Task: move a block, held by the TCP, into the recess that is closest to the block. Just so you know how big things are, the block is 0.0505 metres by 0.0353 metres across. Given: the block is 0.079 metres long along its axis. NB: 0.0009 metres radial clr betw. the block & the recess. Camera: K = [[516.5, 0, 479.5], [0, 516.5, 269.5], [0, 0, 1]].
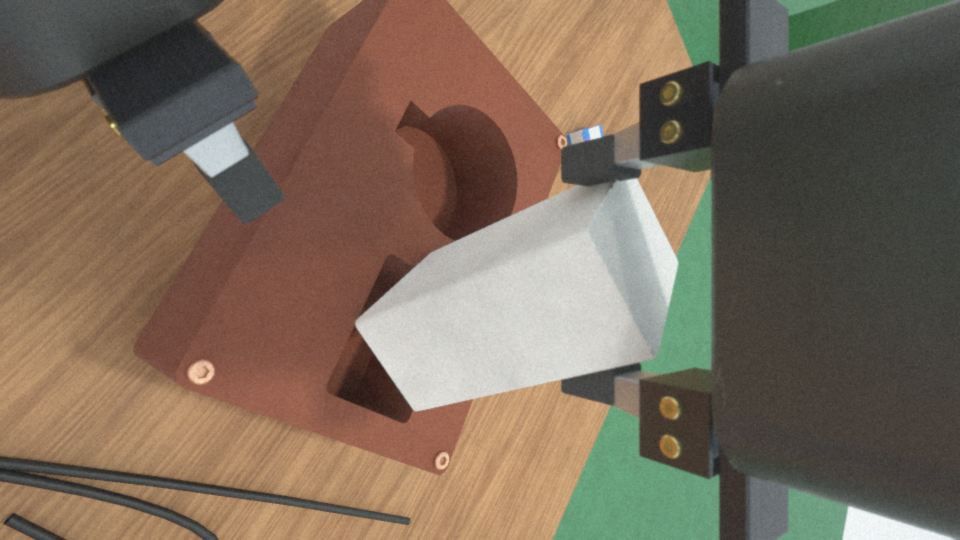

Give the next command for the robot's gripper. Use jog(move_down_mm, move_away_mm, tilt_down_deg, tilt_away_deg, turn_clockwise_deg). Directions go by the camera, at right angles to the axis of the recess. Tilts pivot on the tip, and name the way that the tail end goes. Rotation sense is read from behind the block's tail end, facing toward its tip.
jog(6.5, -1.1, 20, -7, -31)
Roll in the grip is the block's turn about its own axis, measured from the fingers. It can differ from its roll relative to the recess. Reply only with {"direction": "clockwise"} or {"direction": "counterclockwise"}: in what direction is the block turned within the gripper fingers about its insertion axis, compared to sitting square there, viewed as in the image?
{"direction": "counterclockwise"}
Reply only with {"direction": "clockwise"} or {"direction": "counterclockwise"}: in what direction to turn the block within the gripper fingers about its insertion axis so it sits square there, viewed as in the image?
{"direction": "clockwise"}
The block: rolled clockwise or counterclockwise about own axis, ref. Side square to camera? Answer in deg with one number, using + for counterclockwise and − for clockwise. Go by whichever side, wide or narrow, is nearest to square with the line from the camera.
+20
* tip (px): [425, 324]
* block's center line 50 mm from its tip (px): [546, 282]
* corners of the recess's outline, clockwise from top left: [389, 251], [459, 297], [407, 425], [323, 391]
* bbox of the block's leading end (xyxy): [352, 250, 480, 413]
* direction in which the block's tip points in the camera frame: [-0.76, 0.31, 0.57]
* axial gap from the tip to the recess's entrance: 12.9 mm
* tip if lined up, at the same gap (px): [419, 343]
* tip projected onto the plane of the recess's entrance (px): [403, 322]
